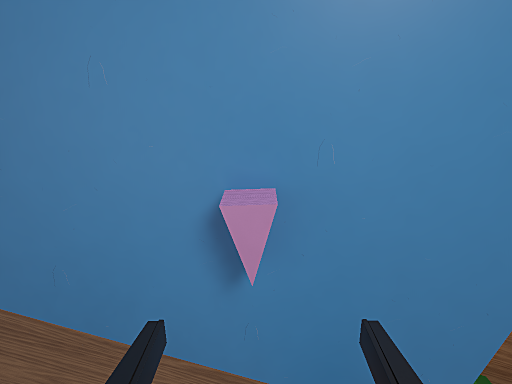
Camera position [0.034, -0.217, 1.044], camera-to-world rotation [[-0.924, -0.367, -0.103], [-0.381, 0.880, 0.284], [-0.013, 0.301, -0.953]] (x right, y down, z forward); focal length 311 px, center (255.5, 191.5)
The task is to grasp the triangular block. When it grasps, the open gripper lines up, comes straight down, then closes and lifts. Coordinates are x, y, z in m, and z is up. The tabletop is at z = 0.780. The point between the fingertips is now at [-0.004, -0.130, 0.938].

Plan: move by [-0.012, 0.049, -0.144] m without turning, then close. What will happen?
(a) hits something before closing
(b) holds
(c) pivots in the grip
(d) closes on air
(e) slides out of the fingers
b

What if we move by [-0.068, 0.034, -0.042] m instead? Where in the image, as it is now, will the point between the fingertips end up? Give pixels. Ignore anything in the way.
[345, 358]

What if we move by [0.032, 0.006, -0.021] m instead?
[196, 286]

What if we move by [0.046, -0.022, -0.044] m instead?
[196, 207]

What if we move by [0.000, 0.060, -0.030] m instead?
[221, 371]
